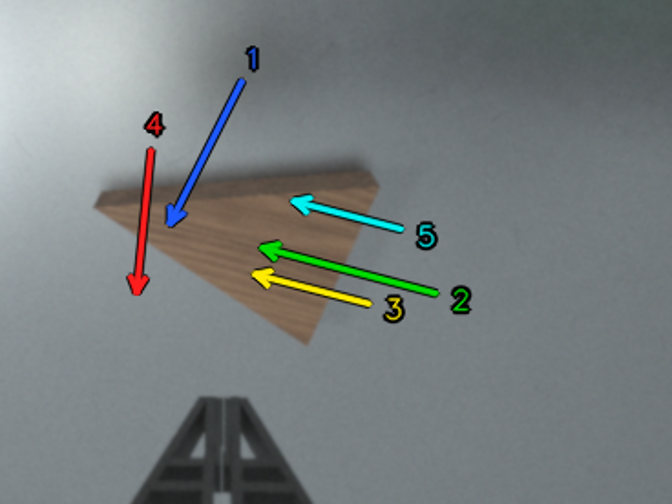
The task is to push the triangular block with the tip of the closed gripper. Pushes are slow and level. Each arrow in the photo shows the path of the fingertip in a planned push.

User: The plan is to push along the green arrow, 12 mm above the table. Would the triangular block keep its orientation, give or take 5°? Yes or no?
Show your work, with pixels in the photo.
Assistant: The push goes from (435, 293) to (262, 247).
In the photo, it goes mostly left.
The center of mass is at (259, 242). Projected to the push's height, it's at (260, 246).
The push's line passes through the center of mass.
Pushing left, through the center of mass, slides it with almost no turn.
Answer: Yes
